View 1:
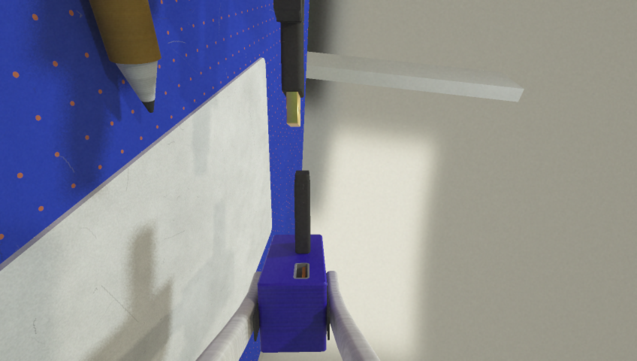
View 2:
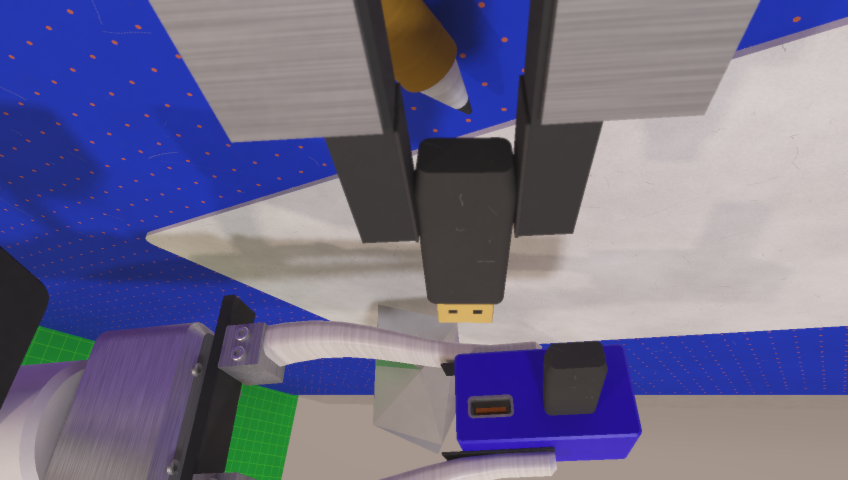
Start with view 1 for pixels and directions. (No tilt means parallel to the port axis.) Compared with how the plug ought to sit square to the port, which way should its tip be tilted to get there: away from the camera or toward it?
Away from the camera
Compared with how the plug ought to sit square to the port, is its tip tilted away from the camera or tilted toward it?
Toward it
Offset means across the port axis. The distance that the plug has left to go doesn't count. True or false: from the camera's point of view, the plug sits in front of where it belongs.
True
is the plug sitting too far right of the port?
no
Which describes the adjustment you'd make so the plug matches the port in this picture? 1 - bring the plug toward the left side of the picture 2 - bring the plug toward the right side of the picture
2
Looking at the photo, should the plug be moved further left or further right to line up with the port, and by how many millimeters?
Further right, 2.4 mm
